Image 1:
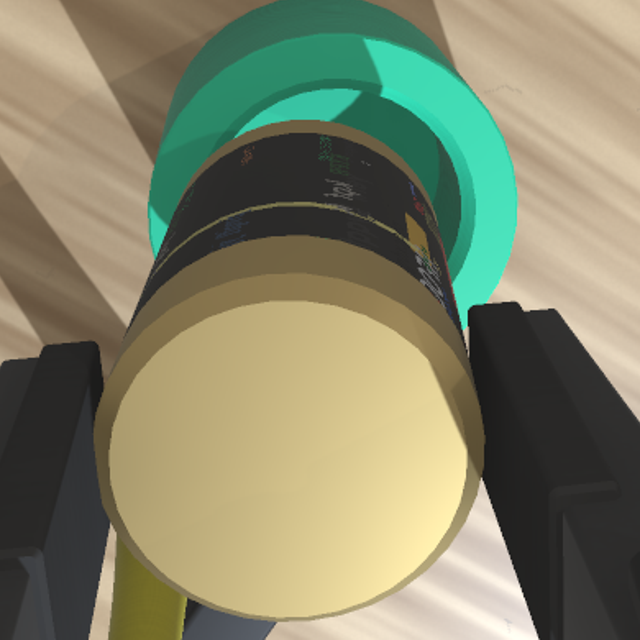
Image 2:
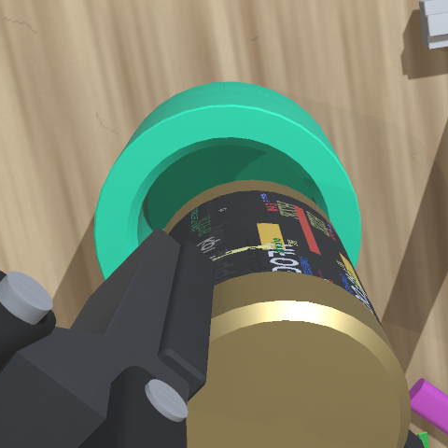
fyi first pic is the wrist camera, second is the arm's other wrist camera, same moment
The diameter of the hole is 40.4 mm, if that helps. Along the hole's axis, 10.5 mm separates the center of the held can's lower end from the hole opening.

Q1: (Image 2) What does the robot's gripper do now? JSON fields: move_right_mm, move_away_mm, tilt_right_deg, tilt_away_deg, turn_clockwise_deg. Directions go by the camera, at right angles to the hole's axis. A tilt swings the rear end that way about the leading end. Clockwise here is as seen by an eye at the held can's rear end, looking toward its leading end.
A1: {"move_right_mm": -4.0, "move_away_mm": -3.4, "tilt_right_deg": -3, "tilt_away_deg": -3, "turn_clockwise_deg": 0}
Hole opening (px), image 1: [336, 217]
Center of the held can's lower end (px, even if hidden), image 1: [306, 244]
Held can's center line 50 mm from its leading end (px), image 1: [294, 401]
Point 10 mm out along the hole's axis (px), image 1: [341, 238]
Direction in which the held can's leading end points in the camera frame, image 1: [-0.07, -0.29, 0.96]
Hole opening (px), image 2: [230, 236]
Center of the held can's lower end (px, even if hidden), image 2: [249, 267]
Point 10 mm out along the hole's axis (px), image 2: [230, 251]
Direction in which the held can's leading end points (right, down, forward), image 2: [-0.19, -0.32, 0.93]
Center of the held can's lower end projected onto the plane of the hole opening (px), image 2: [249, 251]
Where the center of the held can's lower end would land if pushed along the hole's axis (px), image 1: [303, 221]

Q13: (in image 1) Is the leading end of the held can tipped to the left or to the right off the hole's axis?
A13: Right

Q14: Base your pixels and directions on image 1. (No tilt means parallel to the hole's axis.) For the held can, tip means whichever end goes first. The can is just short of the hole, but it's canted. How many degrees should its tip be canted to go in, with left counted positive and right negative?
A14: +4.2°
